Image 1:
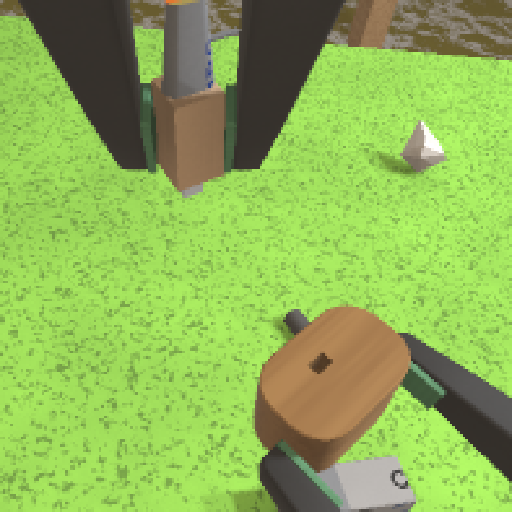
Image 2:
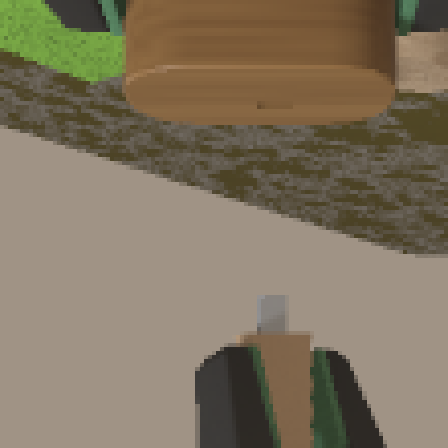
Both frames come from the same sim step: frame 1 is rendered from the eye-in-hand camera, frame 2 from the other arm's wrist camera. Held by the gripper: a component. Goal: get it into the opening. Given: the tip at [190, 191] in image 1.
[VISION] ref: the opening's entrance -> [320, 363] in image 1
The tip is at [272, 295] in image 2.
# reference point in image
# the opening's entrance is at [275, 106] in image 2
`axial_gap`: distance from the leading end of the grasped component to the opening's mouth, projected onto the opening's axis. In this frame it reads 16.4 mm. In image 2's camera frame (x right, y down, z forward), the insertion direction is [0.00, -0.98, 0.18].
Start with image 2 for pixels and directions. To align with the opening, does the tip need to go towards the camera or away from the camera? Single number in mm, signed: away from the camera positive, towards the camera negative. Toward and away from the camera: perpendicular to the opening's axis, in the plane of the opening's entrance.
-33.9

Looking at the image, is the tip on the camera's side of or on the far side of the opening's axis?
far side

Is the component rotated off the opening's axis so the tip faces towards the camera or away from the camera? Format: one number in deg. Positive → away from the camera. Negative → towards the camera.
0

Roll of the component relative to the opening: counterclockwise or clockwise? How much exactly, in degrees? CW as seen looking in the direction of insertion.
Unclear from this view: probably between 32 degrees clockwise and 3 degrees clockwise. A closer look or another angle would help.

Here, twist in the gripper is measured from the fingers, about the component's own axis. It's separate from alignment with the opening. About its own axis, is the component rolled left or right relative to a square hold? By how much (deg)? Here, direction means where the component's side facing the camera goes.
Unclear from this view: probably between 31 degrees left and 3 degrees left. I'd look again from closer, or from another side.

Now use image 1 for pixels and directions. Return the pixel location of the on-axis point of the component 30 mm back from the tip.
[186, 28]

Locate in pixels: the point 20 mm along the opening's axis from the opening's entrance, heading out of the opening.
[342, 295]

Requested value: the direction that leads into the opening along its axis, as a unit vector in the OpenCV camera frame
[-0.01, 0.59, 0.81]

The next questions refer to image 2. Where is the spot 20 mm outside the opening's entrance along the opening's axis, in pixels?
[275, 291]

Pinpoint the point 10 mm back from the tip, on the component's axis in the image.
[272, 367]

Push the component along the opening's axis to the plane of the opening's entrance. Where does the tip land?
[272, 181]

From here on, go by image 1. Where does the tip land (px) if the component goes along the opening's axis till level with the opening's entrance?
[191, 251]
